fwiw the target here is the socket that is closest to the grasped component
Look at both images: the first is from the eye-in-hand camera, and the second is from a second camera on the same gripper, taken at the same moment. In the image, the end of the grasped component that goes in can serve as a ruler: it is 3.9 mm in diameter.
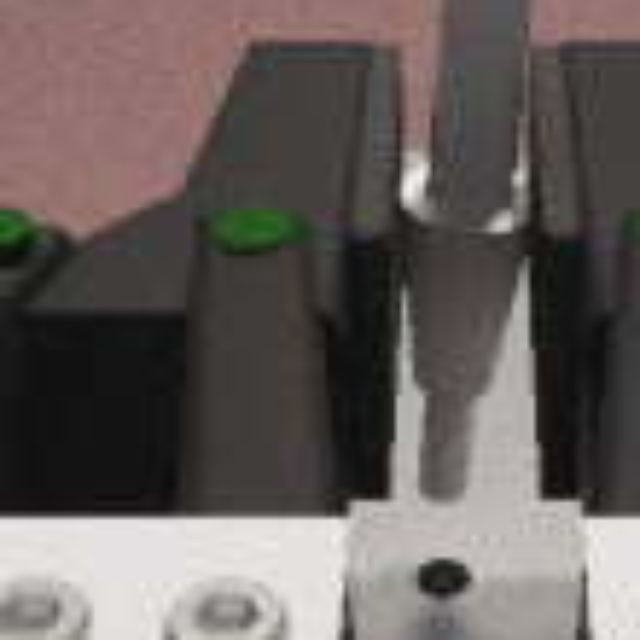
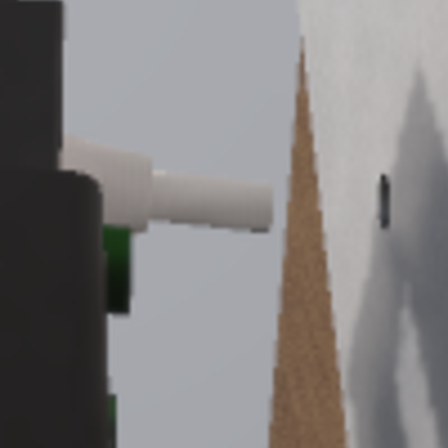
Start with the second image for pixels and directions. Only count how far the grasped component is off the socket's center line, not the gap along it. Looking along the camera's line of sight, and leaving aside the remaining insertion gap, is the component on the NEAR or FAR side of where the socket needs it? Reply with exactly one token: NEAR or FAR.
NEAR
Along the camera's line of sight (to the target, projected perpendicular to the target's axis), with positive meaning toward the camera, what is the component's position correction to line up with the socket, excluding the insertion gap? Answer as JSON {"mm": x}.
{"mm": -1}
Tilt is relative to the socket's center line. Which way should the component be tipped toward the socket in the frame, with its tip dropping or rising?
rising
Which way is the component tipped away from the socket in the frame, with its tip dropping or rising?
dropping
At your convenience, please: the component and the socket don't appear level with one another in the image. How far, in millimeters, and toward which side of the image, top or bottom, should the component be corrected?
Toward the top, 1 mm
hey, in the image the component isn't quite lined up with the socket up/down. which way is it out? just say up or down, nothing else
down
